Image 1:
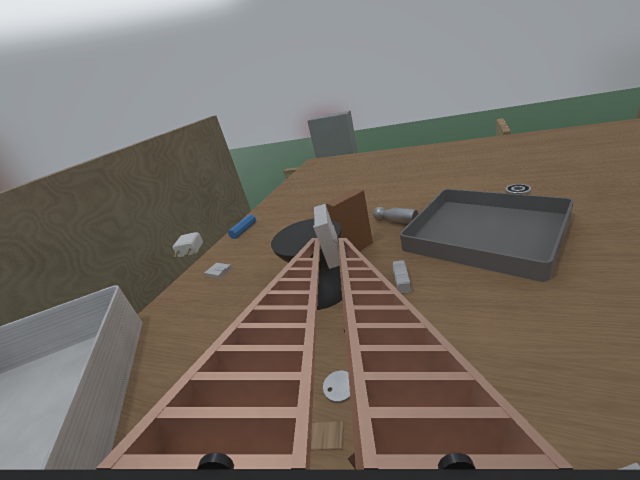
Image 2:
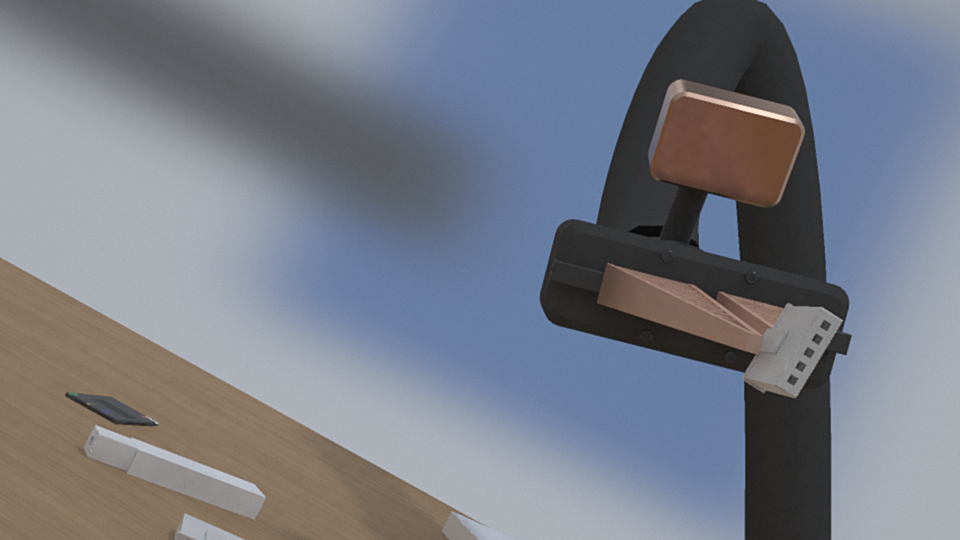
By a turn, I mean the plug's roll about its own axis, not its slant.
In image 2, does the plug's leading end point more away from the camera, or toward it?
Toward

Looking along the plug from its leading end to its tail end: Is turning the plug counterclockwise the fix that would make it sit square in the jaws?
Yes
